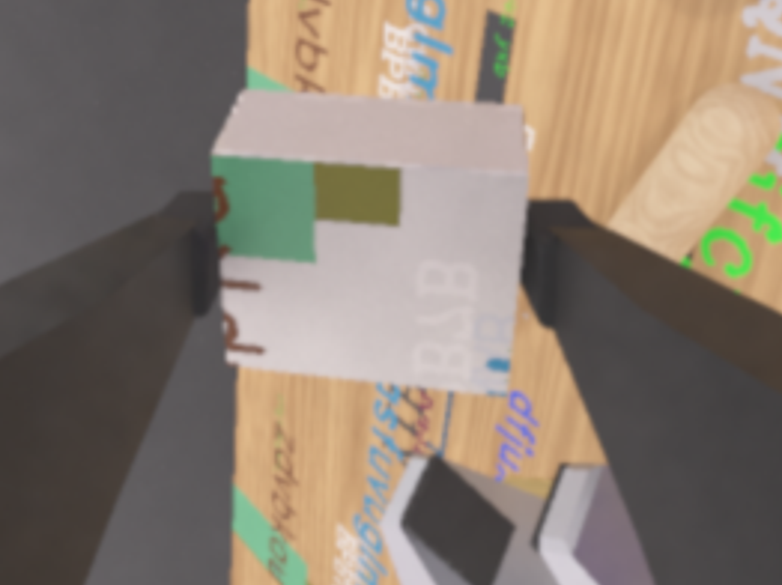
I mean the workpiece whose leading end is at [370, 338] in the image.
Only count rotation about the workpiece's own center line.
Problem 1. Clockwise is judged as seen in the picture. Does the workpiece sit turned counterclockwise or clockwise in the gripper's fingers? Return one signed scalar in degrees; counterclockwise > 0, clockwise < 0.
-6
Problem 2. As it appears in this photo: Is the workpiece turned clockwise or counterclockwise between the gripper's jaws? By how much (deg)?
clockwise, 6°
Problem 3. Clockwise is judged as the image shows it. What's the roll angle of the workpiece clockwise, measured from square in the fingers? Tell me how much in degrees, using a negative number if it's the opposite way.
6
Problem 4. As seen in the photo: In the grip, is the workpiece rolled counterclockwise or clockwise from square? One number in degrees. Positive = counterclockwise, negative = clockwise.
-6
